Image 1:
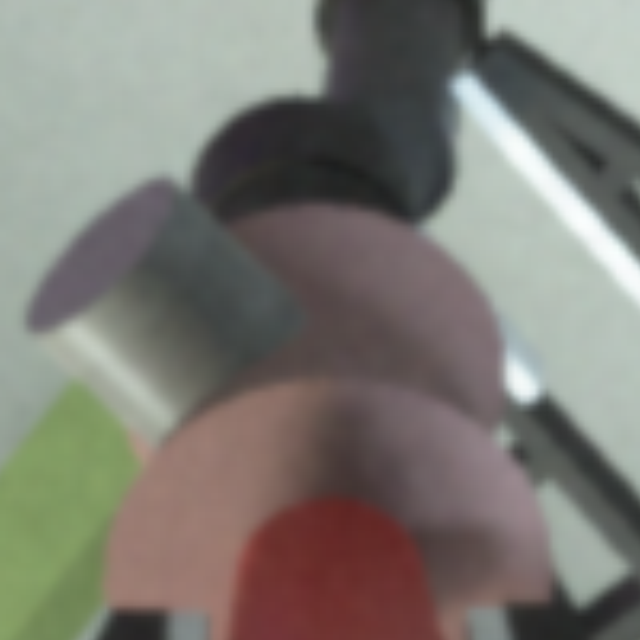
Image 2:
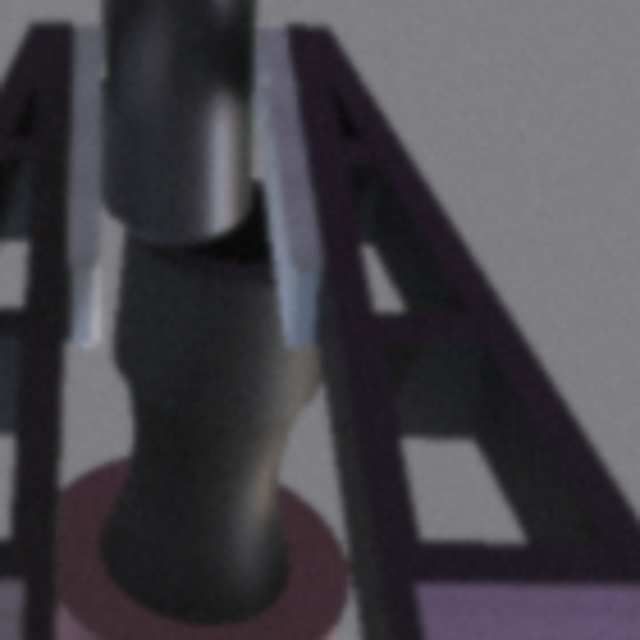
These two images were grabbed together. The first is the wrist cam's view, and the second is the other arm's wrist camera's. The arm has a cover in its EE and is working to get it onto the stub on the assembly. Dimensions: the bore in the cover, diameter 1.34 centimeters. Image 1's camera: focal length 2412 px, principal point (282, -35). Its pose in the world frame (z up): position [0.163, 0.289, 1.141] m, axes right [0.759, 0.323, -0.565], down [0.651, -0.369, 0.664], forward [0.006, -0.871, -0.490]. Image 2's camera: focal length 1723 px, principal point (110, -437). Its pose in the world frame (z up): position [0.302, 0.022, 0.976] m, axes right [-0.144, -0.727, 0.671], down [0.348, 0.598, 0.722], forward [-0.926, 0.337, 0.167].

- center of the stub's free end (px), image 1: (381, 175)
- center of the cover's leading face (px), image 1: (298, 195)
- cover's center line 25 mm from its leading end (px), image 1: (309, 334)
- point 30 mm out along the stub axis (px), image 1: (360, 342)
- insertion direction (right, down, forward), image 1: [0.09, -0.34, 0.94]
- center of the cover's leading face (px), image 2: (231, 223)
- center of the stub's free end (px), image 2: (174, 214)
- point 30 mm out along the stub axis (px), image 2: (168, 513)
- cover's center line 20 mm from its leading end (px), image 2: (208, 429)
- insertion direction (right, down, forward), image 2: [0.01, -0.98, -0.21]
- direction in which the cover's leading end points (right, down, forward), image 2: [0.10, -0.99, -0.13]
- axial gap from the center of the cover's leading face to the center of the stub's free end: 4 mm
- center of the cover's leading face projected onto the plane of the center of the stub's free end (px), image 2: (232, 185)
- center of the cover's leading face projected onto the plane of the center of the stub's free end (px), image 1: (302, 176)

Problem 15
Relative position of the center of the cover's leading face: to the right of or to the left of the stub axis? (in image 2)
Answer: right

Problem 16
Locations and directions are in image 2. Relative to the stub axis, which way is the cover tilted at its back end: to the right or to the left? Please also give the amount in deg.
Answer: 5° left

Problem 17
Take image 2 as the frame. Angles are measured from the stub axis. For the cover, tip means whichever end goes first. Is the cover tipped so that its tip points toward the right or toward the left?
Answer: Its tip points toward the right.

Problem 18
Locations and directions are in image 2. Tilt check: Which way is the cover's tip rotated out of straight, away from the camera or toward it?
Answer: The tip is rotated 5° away from the camera.

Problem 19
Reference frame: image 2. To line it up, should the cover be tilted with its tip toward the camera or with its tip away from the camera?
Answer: Tilt it 5° with its tip toward the camera.

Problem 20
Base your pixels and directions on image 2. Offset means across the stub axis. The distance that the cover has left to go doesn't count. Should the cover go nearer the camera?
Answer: Yes

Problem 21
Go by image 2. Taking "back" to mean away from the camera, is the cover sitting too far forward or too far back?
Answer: too far back

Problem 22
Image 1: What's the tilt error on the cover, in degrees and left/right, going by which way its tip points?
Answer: 7° left

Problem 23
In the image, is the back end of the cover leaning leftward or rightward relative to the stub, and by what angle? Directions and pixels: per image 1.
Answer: Rightward, 7°
